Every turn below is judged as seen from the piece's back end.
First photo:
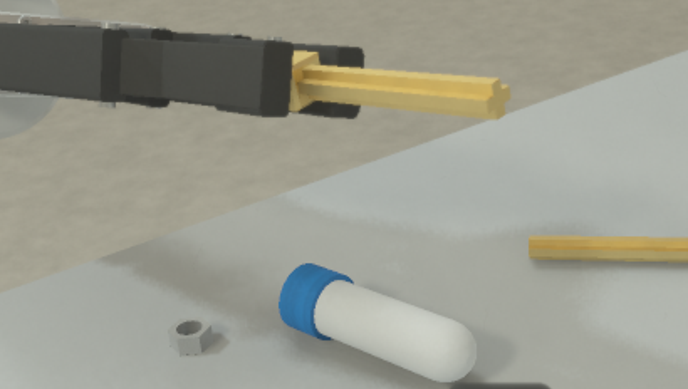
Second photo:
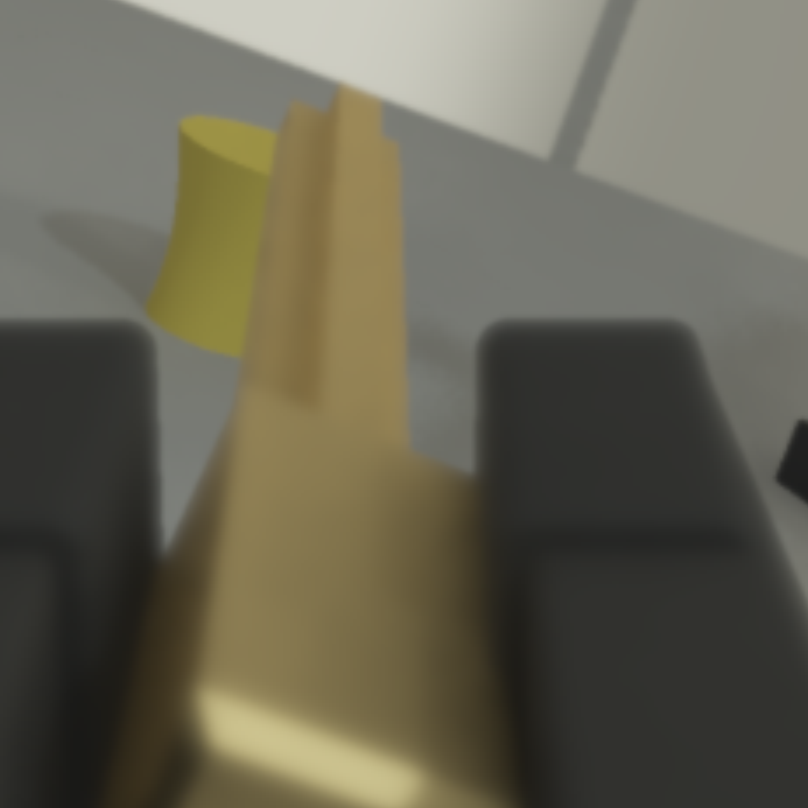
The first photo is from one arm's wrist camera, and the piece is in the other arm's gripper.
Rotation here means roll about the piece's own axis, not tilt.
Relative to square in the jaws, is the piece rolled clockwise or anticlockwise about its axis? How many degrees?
24° clockwise
